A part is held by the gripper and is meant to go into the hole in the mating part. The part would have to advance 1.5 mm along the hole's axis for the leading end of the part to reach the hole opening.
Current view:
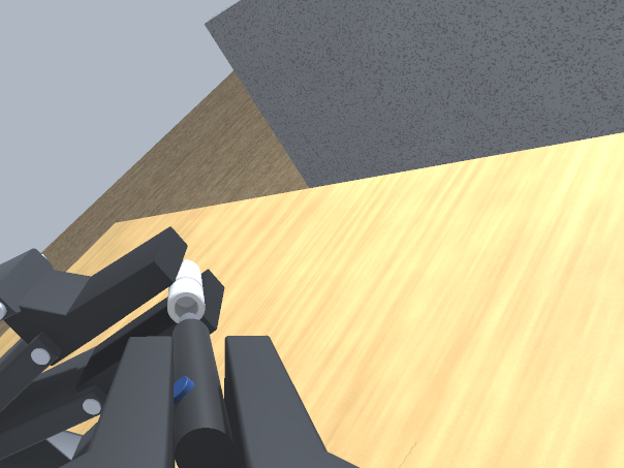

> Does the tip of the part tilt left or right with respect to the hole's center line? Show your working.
Tip at (189, 322)
30 mm back along its center line: (198, 399)
If it were straight, that would be at (192, 399)
The difference has a component of 5.9 px right
At about 6.69 px/mm, that's 5.9 / 6.69 = 0.9 mm
Its tail end leans asin(0.9 / 30) = 2° that way, so its tip points left
So: Left

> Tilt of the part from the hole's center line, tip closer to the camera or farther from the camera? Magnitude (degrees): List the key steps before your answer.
If it were straight, the part would be seen about 23° from end-on
It's seen about 23° from end-on
Its tail end leans 23 - 23 = 0°
So: 0°

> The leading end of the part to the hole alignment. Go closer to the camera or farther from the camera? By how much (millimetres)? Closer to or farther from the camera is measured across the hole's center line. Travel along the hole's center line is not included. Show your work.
Tip at (189, 322), hole at (186, 308)
Gap along the axis ≈ 1.5 mm
Pushed straight in, it lands at (189, 319)
Its miss has a component of 10.9 px farther from the camera
Scale that way ≈ 4.58 px/mm
Offset = 10.9 / 4.58 = 2.4 mm
So: 2.4 mm closer
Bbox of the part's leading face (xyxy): [179, 312, 199, 331]
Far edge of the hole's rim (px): (186, 319)
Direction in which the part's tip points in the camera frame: [-0.02, -0.26, 0.97]
